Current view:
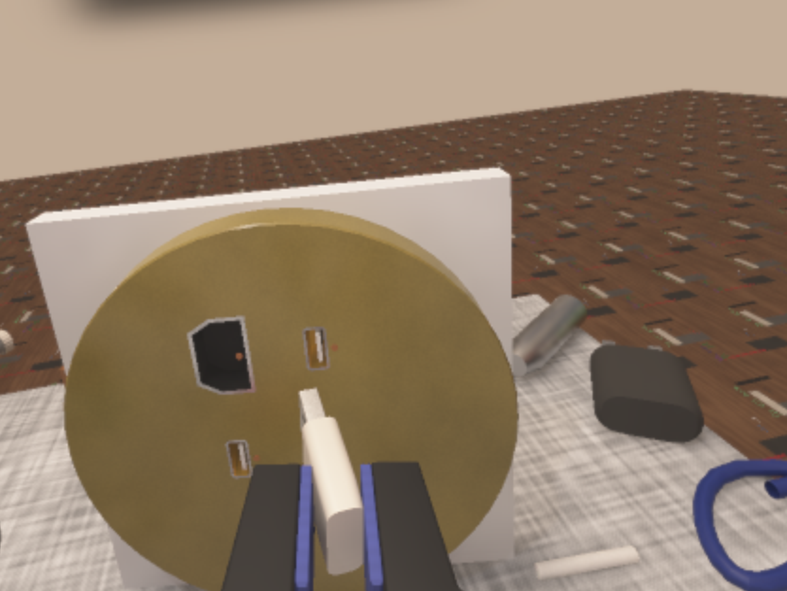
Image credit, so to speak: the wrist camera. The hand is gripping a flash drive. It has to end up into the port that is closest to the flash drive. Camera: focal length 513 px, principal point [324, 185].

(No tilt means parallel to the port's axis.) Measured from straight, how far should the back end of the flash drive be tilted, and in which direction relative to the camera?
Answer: 6°, toward the camera
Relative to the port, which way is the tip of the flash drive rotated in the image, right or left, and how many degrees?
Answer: Left, 14 degrees
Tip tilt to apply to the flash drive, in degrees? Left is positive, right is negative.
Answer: -14°
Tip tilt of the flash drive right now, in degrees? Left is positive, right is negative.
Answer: +14°
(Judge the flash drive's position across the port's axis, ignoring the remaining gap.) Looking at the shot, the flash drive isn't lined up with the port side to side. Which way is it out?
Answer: Left
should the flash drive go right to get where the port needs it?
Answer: yes
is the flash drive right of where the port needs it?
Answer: no
